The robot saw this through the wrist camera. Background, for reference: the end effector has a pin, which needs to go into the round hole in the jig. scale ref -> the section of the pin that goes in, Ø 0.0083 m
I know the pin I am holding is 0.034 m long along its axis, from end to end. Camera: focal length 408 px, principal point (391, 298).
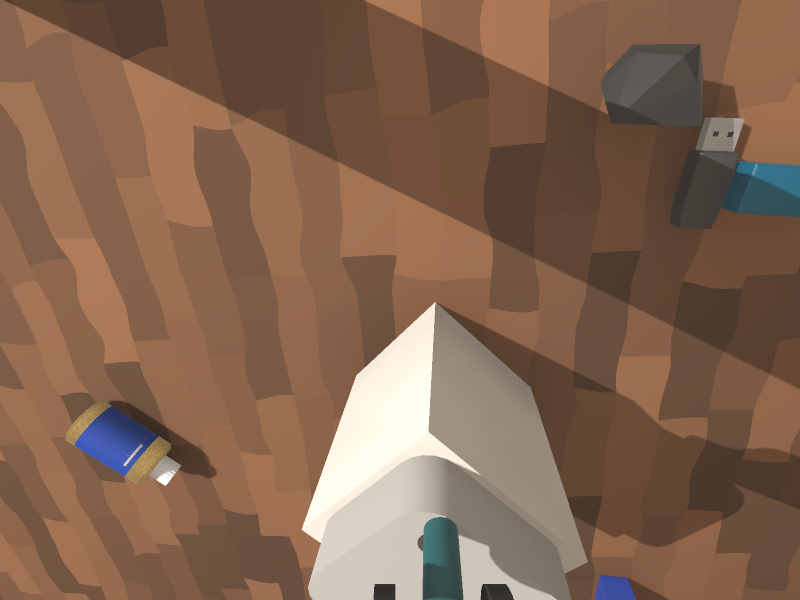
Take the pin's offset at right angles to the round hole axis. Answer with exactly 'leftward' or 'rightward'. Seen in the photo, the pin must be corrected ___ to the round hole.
leftward
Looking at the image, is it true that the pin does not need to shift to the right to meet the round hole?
Yes
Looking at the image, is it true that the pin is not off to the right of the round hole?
No
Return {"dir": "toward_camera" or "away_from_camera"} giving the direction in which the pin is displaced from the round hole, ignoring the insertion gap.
{"dir": "toward_camera"}
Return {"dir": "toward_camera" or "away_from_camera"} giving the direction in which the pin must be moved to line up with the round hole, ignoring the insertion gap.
{"dir": "away_from_camera"}
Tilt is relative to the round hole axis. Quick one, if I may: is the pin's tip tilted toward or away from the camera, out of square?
Away
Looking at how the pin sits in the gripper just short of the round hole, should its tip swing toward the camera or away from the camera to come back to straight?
Its tip should swing 7° toward the camera.
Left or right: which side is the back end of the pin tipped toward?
Right
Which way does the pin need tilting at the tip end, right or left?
Right
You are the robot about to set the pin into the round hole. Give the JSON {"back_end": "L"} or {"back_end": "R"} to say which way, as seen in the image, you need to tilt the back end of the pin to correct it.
{"back_end": "L"}
